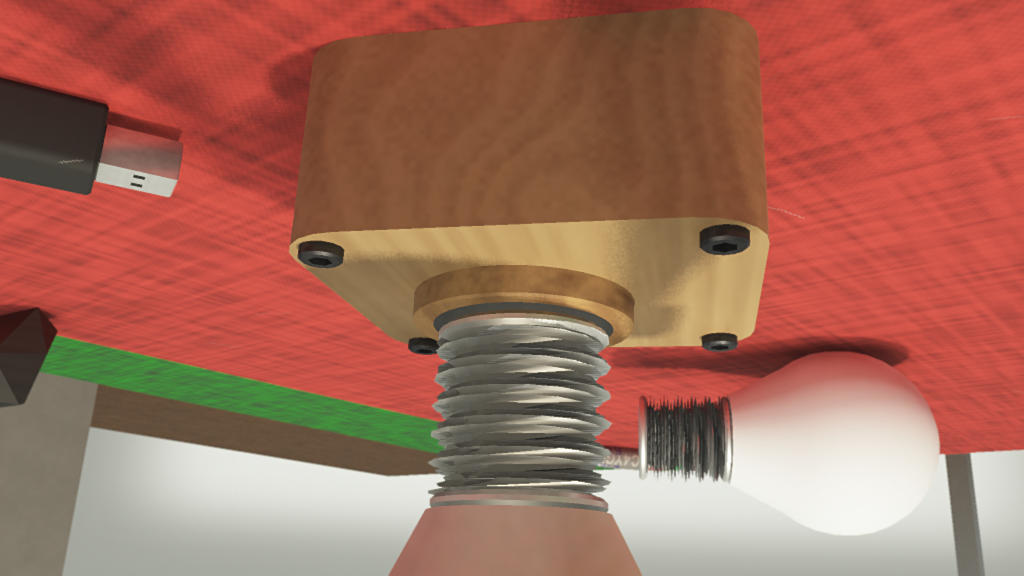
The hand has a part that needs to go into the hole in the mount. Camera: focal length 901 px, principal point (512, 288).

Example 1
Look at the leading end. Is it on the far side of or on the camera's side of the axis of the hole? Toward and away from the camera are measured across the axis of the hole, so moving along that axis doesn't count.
Camera's side
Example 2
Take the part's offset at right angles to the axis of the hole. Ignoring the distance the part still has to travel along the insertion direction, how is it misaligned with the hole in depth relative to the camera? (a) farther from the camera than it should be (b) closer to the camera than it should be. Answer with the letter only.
b
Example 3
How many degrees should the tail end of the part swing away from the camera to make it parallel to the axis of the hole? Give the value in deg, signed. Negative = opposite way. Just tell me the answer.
0
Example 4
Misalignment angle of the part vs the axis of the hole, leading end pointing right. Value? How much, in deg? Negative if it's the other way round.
-1
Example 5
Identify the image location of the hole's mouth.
(523, 329)
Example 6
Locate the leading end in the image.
(523, 332)
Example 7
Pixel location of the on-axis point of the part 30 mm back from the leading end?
(517, 542)
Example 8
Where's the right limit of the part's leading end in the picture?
(602, 334)
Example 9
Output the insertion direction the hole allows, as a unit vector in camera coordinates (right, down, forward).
[0.04, -0.95, 0.31]
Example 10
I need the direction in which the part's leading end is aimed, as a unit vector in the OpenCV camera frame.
[0.03, -0.95, 0.31]
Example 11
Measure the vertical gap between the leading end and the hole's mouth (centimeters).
0.13 cm
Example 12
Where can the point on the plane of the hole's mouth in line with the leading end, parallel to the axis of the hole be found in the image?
(523, 324)
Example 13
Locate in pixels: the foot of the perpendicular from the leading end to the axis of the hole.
(522, 337)
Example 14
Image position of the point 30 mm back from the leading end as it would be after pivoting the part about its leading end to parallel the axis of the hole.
(515, 542)
